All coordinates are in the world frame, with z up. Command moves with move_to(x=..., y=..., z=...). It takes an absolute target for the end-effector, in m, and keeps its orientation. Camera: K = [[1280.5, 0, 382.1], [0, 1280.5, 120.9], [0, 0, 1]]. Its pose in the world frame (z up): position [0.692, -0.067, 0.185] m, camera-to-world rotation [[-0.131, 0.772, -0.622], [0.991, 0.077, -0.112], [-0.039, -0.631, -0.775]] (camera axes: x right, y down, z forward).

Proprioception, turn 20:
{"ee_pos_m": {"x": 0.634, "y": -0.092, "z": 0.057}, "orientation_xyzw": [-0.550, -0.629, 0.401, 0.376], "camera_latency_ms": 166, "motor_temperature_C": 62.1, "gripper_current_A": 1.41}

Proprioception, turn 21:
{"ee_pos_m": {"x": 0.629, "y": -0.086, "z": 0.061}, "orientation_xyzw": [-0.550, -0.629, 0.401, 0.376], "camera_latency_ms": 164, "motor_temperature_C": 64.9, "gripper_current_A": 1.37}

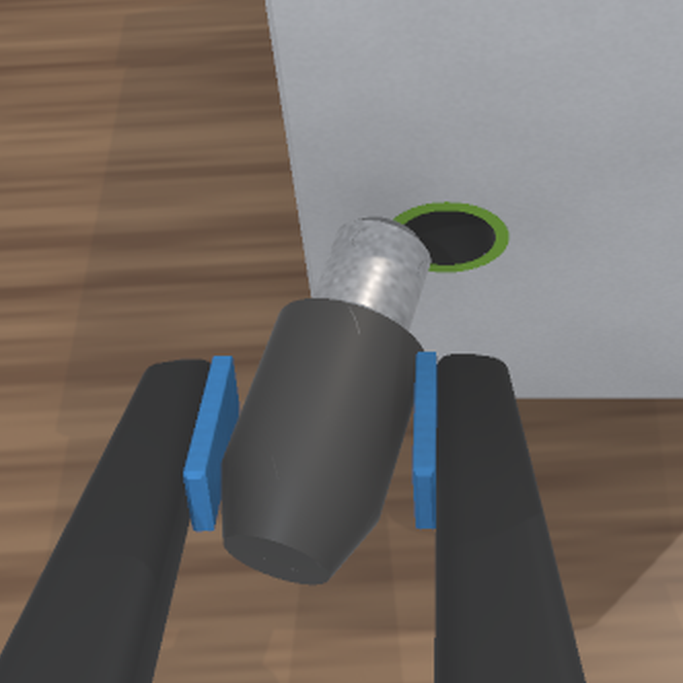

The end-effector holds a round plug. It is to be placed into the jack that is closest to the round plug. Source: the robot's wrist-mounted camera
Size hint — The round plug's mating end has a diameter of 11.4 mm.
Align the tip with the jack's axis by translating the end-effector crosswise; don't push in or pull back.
move_to(x=0.628, y=-0.079, z=0.055)
